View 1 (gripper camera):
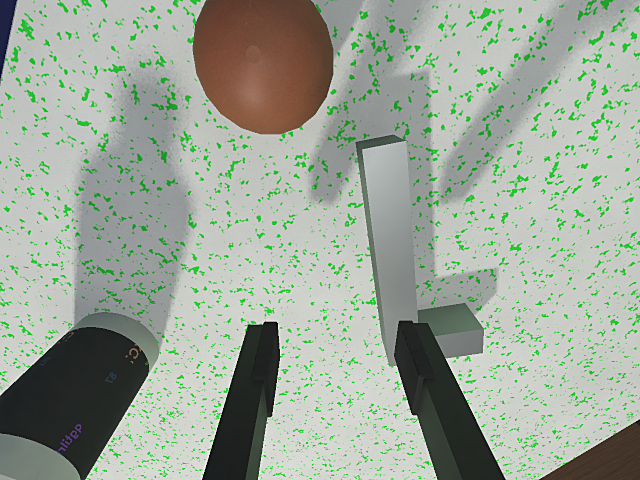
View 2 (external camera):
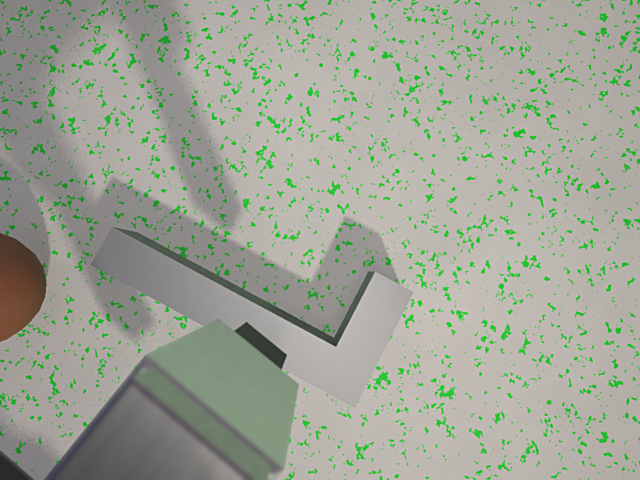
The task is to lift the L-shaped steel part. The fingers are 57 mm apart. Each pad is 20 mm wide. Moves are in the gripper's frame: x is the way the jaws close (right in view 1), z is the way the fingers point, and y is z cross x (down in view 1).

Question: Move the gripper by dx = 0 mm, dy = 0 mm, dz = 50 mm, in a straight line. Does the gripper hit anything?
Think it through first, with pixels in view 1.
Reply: Path of the gripper's tip: (337, 339) to (332, 282)
Height above the table: 55 mm to 5 mm
After 30 mm, a finger hits the L-shaped steel part at (387, 285).
Answer: Yes

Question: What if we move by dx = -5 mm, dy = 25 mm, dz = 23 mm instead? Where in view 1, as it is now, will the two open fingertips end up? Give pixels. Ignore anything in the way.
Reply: (276, 343) and (373, 342)

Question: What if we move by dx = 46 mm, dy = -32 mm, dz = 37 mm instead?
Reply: (366, 247) and (468, 246)

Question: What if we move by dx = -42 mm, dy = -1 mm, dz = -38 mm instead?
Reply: (154, 412) and (308, 411)
